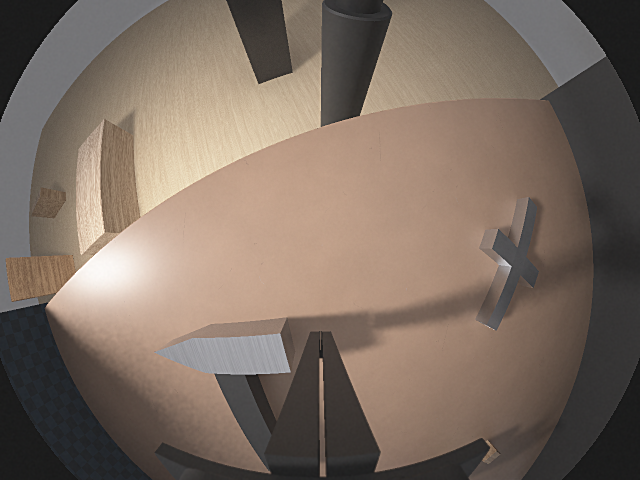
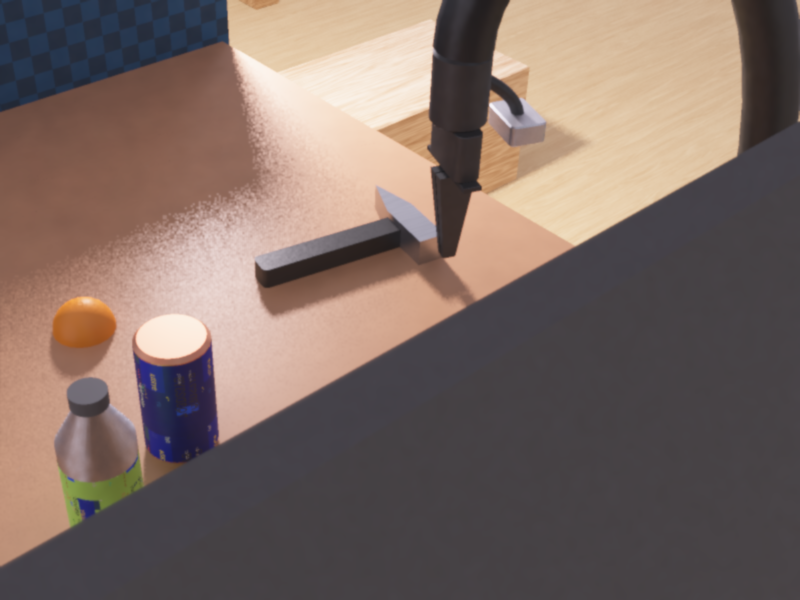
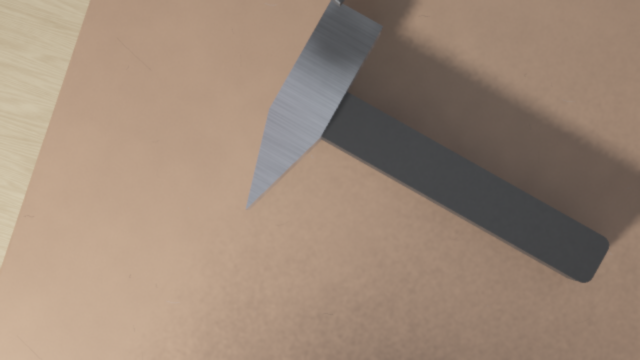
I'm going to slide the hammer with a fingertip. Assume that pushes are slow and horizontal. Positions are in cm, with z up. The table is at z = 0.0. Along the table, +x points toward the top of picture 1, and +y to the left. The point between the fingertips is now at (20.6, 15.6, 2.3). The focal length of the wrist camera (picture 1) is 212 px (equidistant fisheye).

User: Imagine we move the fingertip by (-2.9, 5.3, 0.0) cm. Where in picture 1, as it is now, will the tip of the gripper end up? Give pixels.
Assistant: (251, 368)

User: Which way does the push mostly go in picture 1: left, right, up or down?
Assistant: left

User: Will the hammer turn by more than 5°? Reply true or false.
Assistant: true
